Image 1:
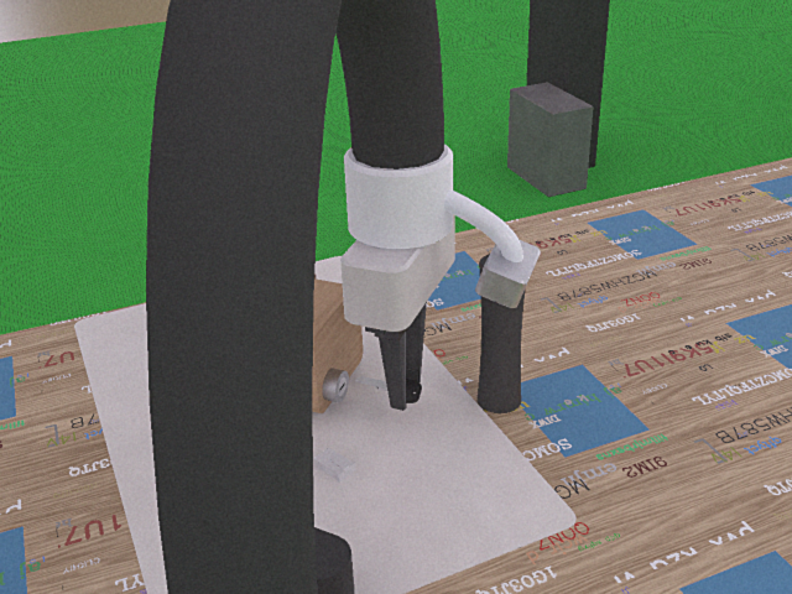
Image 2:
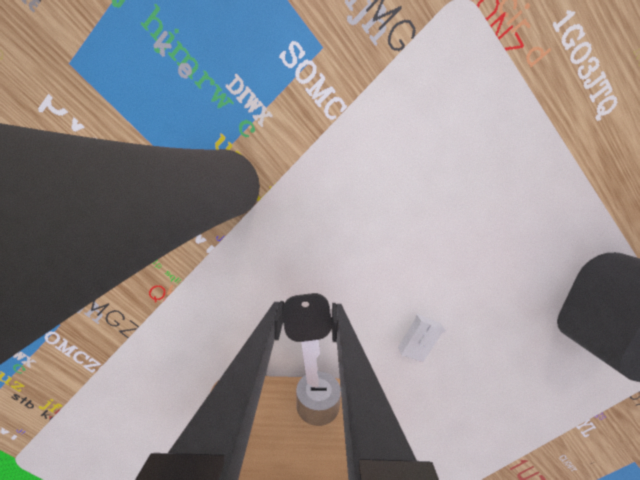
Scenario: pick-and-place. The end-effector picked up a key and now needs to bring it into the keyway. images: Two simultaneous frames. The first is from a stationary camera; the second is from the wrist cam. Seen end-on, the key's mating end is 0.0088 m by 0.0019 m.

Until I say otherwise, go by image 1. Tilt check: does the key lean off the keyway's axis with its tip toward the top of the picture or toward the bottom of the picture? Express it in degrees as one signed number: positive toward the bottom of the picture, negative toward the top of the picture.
0
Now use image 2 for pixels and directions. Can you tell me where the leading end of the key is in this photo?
[316, 385]
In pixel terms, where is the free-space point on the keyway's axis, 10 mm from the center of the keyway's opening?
[319, 375]
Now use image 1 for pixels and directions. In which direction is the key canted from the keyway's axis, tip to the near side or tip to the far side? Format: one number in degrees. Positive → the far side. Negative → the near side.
-11
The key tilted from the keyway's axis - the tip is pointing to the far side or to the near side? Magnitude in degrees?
near side, 11°
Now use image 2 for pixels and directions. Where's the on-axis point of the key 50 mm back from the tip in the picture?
[304, 296]
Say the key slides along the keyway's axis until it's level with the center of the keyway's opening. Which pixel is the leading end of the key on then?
[315, 402]
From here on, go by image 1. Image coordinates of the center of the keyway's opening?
[342, 386]
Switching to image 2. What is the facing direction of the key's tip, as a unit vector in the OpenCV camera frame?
[0.11, 0.98, 0.17]
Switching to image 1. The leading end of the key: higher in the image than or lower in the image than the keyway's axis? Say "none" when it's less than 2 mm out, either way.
higher
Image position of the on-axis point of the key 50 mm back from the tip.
[419, 393]
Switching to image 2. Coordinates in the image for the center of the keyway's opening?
[318, 389]
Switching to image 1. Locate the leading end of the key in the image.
[356, 379]
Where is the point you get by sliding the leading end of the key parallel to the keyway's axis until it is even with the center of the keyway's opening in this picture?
[342, 376]
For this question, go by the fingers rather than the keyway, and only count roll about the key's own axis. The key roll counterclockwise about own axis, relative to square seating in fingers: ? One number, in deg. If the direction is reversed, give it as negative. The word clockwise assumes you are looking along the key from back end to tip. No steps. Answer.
3
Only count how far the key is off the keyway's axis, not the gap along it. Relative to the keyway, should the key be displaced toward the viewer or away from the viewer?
Away from the viewer
